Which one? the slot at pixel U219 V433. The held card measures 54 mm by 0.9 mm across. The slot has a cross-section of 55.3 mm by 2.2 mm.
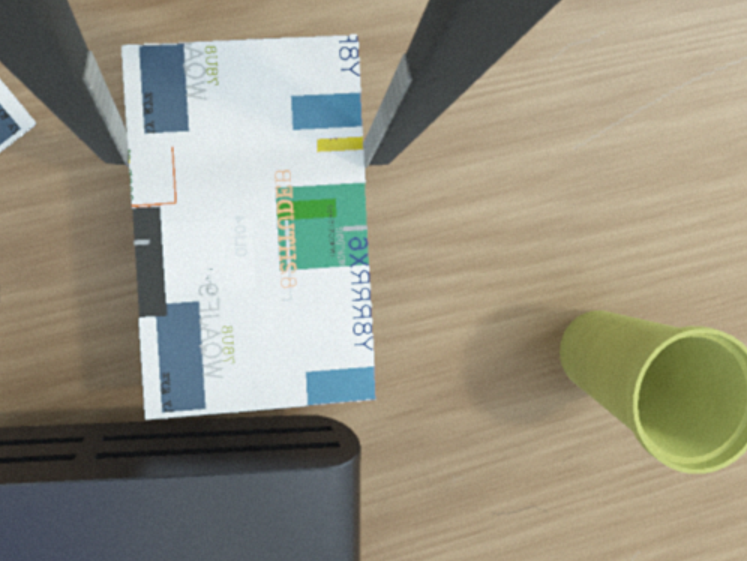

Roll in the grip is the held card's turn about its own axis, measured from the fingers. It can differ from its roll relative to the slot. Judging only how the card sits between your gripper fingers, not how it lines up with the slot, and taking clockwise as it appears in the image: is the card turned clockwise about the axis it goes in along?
No
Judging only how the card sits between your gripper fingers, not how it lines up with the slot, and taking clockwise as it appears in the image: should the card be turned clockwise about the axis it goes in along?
Yes
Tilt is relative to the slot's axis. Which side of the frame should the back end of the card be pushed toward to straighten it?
Right
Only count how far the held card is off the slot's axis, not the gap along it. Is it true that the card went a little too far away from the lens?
No
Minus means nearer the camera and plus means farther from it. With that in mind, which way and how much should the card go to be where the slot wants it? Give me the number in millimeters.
+3 mm
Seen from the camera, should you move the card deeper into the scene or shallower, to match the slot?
Deeper
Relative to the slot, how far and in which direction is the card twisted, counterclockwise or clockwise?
It's twisted 2° clockwise.
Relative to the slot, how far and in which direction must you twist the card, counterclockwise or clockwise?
Twist it 2° counterclockwise.
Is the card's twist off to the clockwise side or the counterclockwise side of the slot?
clockwise
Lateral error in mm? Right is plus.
10 mm
